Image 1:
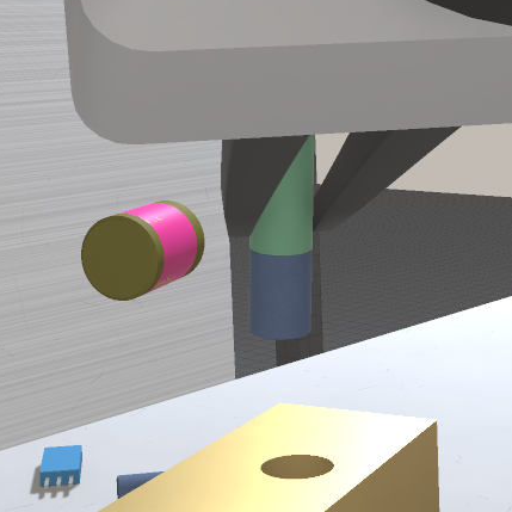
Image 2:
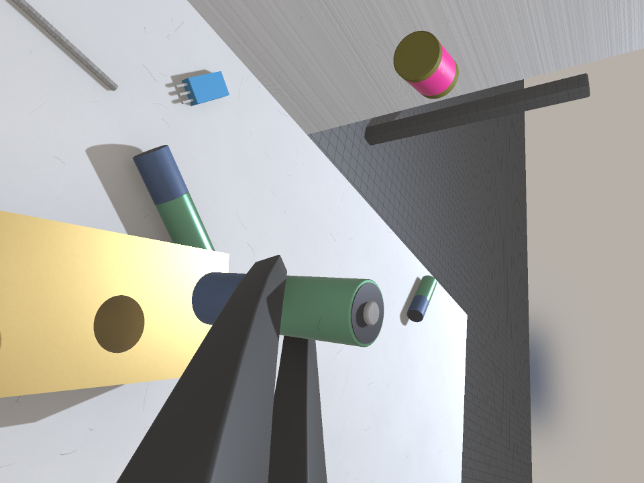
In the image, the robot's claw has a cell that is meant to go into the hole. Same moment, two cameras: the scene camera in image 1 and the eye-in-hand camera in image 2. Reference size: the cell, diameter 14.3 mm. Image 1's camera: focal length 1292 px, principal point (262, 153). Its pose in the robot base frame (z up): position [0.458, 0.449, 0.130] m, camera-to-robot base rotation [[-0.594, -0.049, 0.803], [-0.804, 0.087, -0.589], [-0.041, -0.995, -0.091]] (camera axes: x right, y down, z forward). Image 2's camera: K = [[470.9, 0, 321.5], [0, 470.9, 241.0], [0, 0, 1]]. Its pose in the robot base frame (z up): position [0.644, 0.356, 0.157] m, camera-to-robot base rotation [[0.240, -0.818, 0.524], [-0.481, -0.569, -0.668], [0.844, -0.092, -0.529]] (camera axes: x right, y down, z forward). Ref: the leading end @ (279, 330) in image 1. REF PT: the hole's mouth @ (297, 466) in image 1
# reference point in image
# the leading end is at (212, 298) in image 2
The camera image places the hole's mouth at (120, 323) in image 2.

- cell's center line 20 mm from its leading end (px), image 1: (281, 246)
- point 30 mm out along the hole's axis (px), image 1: (292, 335)
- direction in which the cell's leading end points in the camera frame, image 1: [-0.01, 0.98, 0.19]
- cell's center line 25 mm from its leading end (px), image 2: (280, 304)
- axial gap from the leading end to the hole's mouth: 28.8 mm
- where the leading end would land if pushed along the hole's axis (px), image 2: (144, 300)
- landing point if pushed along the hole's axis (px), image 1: (284, 452)
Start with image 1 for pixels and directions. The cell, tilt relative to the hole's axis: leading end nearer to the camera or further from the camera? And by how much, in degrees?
6° further
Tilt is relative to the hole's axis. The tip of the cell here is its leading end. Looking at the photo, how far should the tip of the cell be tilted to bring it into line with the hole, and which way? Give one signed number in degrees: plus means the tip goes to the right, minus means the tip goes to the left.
3°
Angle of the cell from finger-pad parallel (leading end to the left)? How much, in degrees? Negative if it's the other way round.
2
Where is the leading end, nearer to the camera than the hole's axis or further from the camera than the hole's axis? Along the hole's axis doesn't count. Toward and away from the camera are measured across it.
further
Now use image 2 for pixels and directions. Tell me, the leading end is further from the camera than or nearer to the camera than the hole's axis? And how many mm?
8.1 mm further
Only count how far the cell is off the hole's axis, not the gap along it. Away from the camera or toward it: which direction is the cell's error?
Away from the camera.
